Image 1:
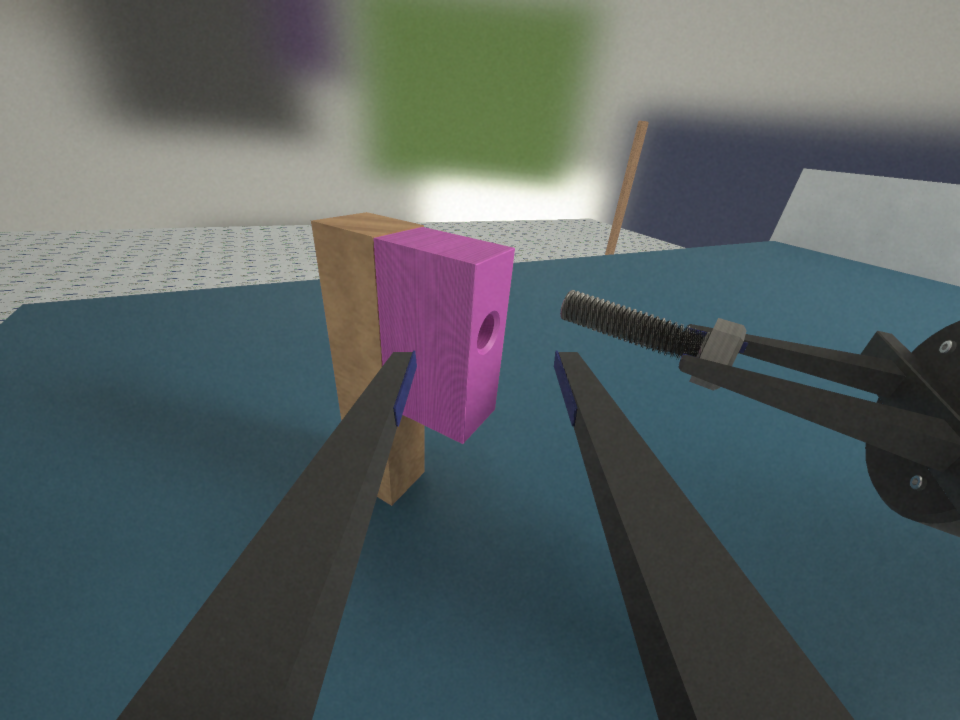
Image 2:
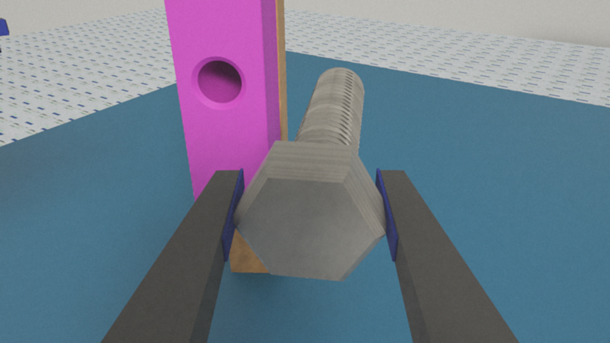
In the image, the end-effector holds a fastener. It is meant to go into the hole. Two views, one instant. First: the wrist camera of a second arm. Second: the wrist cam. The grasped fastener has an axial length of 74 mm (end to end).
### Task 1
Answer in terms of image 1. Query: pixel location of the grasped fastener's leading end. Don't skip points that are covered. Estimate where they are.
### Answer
[567, 304]
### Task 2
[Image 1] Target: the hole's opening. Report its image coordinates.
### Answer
[488, 333]
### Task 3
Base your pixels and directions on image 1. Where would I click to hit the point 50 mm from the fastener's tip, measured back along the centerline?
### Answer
[671, 339]
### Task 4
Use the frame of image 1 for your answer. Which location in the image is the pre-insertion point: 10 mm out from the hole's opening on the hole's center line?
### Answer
[509, 339]
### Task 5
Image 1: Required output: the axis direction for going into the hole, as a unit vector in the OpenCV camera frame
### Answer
[-0.86, -0.32, 0.39]
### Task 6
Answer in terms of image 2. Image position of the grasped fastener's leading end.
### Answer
[339, 90]
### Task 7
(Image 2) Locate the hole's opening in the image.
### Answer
[218, 84]
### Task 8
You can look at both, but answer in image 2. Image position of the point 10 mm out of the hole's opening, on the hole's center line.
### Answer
[212, 93]
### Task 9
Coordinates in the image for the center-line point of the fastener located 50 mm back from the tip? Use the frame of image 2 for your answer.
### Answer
[321, 167]
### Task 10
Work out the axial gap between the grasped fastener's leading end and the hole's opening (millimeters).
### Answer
20.1 mm
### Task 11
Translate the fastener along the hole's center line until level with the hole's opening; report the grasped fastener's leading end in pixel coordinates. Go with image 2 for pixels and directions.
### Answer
[338, 71]
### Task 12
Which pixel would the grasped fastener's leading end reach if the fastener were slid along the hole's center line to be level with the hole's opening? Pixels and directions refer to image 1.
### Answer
[530, 294]
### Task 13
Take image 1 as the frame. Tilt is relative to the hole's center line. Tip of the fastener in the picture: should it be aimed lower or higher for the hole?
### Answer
lower
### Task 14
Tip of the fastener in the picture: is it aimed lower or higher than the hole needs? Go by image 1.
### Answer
higher
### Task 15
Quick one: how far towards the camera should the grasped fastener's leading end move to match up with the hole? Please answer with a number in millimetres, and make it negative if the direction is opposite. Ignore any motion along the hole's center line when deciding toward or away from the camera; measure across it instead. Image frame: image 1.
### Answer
36.9
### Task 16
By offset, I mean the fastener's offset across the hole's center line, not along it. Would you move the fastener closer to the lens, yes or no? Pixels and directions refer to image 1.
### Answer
Yes
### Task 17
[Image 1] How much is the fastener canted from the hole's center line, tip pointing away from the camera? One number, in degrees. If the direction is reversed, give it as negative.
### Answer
5.6
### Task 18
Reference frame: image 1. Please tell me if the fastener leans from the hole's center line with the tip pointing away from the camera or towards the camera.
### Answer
Away
